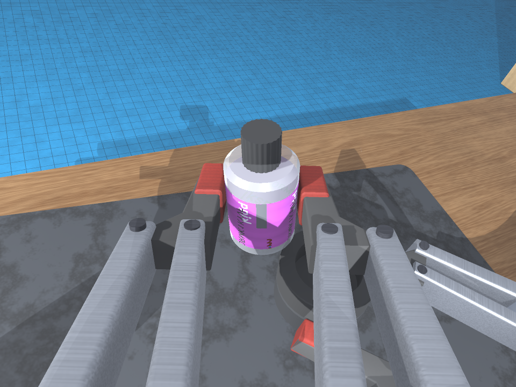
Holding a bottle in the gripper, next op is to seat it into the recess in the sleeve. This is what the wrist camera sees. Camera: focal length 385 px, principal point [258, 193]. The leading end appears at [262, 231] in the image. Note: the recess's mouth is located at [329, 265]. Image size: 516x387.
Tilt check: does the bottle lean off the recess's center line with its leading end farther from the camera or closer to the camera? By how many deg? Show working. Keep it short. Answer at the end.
Leading end at [262, 231]
50 mm back along its center line: [261, 132]
If it were straight, that would be at [275, 130]
The difference has a component of 4.1 px closer to the camera
At about 1.93 px/mm, that's 4.1 / 1.93 = 2.1 mm
Its tail end leans asin(2.1 / 50) = 2° that way, so its leading end points farther from the camera
Answer: 2° farther
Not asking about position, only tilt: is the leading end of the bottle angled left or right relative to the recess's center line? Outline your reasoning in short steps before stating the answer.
Leading end at [262, 231]
50 mm back along its center line: [261, 132]
If it were straight, that would be at [275, 130]
The difference has a component of 12.6 px left
At about 3.16 px/mm, that's 12.6 / 3.16 = 4.0 mm
Its tail end leans asin(4.0 / 50) = 5° that way, so its leading end points right
Answer: right
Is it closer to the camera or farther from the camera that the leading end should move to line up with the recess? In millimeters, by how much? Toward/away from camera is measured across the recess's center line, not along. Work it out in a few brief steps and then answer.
Leading end at [262, 231], recess at [329, 265]
Gap along the axis ≈ 5.9 mm
Pushed straight in, it lands at [261, 240]
Its miss has a component of 7.5 px farther from the camera
Scale that way ≈ 1.96 px/mm
Offset = 7.5 / 1.96 = 3.8 mm
Answer: 3.8 mm closer
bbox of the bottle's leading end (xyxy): [235, 211, 289, 253]
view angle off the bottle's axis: 38°
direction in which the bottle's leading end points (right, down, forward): [0.01, 0.69, 0.72]
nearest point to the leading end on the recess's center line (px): [332, 256]
